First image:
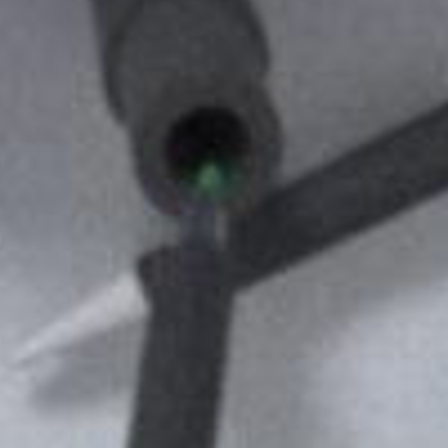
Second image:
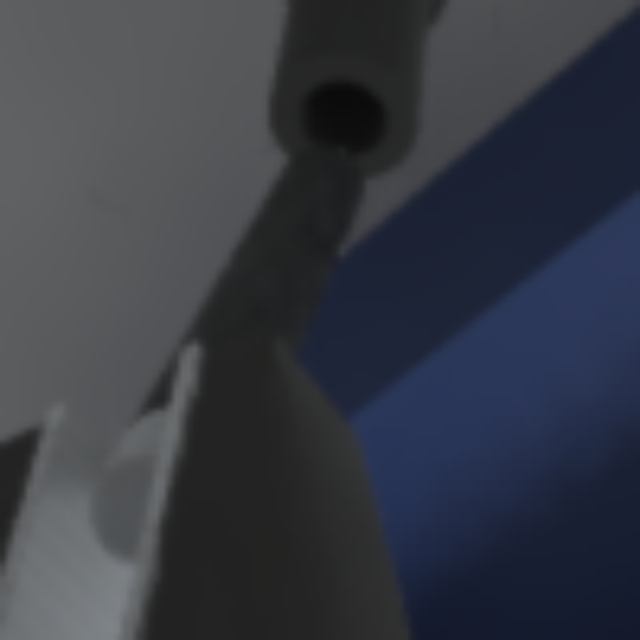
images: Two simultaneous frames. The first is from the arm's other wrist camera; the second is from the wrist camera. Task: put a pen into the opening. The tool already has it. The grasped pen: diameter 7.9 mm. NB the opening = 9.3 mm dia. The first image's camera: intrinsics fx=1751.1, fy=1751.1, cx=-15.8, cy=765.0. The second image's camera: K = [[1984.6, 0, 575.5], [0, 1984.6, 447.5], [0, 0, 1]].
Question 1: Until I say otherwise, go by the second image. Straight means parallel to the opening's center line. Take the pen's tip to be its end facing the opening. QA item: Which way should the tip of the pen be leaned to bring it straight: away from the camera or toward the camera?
The tip should be leaned 20° toward the camera.
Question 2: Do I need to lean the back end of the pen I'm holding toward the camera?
No.
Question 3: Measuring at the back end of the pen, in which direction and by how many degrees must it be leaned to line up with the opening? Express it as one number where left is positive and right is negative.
-5°
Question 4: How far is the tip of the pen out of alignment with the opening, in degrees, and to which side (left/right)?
5 degrees, right
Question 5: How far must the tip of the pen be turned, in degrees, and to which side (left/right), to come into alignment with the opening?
5 degrees, left
